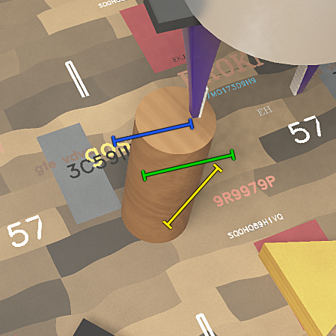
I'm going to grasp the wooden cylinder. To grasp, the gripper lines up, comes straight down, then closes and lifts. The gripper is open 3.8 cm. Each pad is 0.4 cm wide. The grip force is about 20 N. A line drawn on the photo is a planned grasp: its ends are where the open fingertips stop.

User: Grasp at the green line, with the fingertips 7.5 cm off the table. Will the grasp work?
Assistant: No.
